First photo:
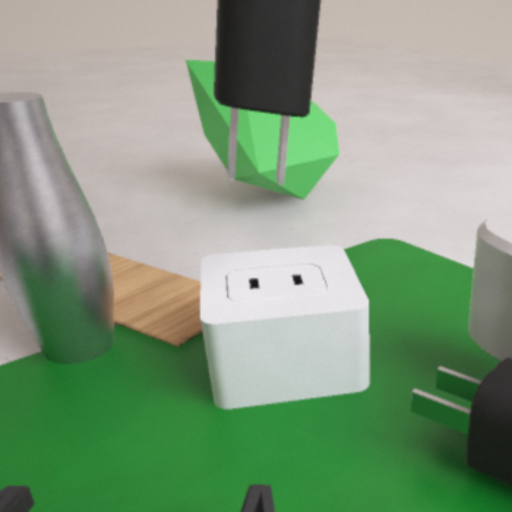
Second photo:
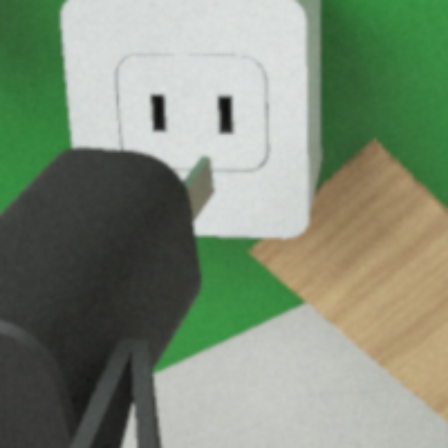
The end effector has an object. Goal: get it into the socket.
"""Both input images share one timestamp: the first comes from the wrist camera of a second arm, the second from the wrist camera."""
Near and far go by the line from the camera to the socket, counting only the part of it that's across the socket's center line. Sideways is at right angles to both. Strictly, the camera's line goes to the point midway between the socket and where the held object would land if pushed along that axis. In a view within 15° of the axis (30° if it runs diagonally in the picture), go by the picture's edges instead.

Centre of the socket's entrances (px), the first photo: (276, 281)
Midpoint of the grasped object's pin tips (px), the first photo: (255, 180)
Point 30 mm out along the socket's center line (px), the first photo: (266, 180)
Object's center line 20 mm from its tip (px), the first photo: (261, 100)
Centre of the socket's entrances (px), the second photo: (191, 114)
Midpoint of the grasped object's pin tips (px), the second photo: (171, 169)
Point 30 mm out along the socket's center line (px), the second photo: (155, 182)
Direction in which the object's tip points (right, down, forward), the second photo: [0.17, -0.43, 0.89]
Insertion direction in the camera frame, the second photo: [-0.01, -0.36, 0.93]
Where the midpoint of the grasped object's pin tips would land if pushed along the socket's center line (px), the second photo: (207, 101)
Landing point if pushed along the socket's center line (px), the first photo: (266, 286)
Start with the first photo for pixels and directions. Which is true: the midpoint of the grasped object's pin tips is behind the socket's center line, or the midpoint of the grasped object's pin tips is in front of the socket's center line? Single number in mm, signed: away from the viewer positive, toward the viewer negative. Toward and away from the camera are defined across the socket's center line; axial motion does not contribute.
-2.8
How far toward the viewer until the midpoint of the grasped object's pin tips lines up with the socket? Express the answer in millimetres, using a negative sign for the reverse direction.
-2.8
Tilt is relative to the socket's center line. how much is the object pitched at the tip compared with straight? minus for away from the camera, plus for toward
+5°
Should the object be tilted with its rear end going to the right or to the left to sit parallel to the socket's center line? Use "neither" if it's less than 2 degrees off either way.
Left
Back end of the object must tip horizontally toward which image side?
Left
